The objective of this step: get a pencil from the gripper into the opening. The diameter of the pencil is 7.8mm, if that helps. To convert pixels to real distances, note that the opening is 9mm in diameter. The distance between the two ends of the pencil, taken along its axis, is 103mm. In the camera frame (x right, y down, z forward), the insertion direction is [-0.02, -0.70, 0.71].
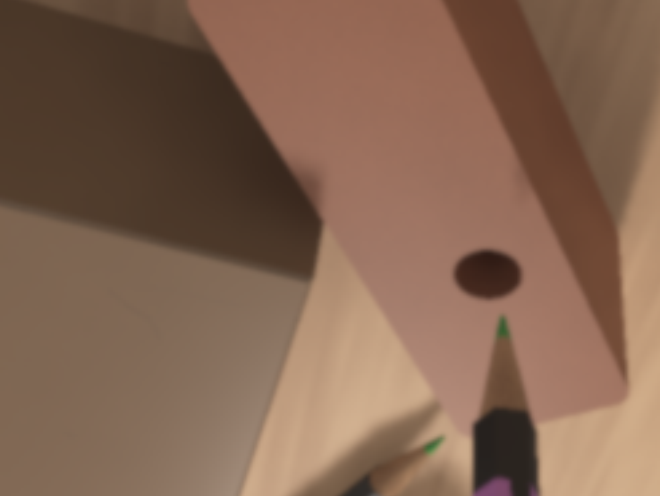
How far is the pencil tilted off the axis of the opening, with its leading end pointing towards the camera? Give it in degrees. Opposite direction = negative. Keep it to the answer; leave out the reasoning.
0.2
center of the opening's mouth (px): (487, 275)
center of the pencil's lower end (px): (502, 317)
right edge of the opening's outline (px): (522, 276)
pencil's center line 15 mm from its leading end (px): (504, 406)
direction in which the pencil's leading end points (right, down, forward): [-0.06, -0.70, 0.71]
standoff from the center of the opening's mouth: 7.3 mm
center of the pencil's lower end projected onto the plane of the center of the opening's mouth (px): (503, 277)
